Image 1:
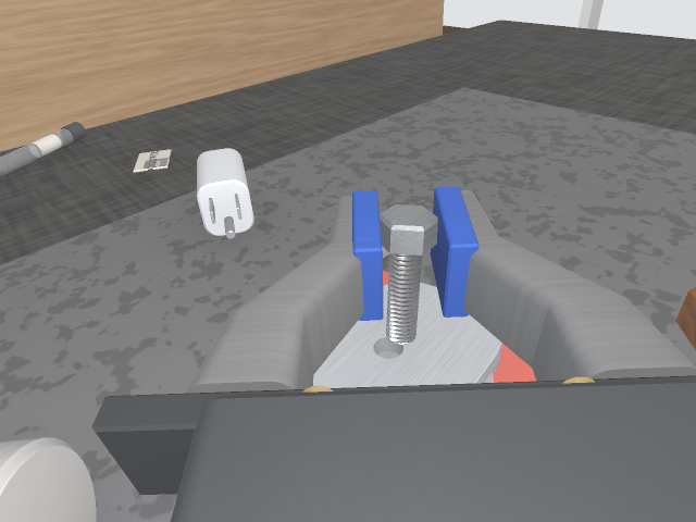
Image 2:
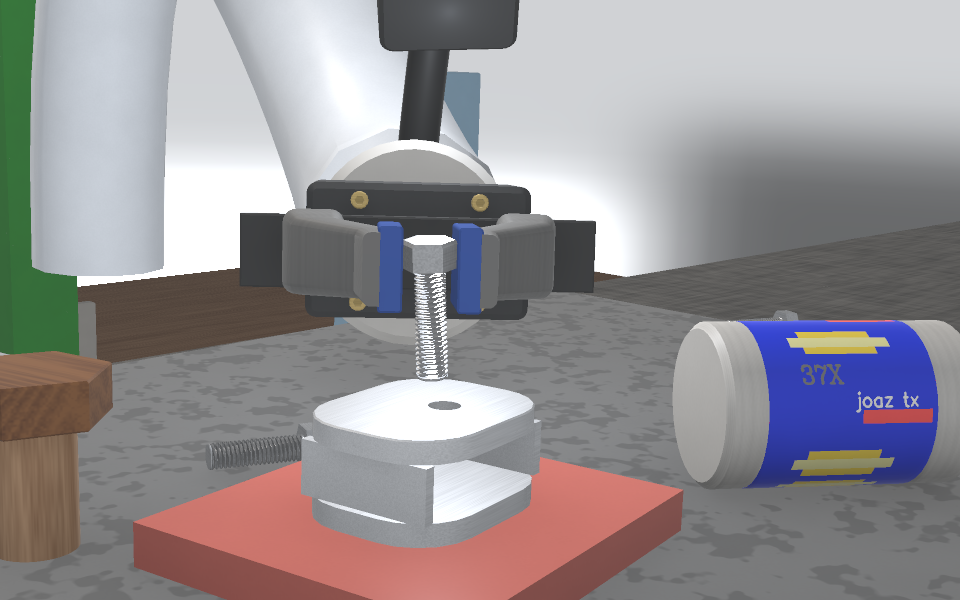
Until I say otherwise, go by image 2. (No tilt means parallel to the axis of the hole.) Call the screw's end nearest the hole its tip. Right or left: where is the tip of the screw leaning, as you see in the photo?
right

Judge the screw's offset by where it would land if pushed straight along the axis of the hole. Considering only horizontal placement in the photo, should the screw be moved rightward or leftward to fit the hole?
It should be moved rightward.

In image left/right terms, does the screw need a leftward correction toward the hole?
No

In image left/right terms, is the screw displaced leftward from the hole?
Yes

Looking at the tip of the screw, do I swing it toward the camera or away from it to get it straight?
Toward

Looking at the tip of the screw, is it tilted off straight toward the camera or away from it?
Away

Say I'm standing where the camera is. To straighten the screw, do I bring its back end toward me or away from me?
Away

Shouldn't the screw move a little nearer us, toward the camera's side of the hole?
Yes

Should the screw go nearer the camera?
Yes
